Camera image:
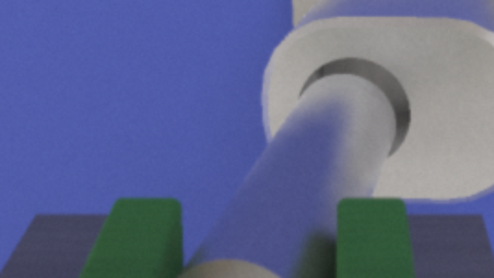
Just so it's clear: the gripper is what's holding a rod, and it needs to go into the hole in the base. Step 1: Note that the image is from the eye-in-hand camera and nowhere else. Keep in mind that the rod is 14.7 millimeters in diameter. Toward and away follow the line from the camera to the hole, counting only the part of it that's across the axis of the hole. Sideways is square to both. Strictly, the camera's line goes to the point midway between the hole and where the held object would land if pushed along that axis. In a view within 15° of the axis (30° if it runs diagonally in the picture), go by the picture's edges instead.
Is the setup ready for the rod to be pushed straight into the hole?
Yes. It's lined up and straight, so slide it straight in.

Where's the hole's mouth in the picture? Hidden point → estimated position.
(353, 113)

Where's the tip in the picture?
(344, 123)

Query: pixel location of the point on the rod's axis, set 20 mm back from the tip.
(318, 172)

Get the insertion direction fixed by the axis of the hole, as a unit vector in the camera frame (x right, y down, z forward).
[0.17, -0.25, 0.95]

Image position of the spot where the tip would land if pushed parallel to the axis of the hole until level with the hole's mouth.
(350, 113)
